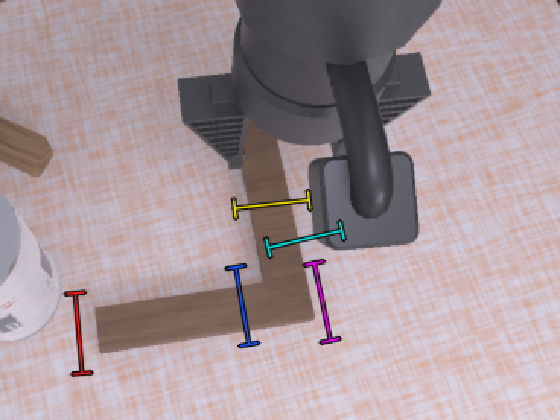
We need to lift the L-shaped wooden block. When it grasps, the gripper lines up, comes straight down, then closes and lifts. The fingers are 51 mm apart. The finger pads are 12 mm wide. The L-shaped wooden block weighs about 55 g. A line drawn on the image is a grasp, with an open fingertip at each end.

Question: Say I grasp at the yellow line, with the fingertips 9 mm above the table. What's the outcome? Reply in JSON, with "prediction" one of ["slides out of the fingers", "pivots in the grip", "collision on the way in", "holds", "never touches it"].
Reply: {"prediction": "holds"}
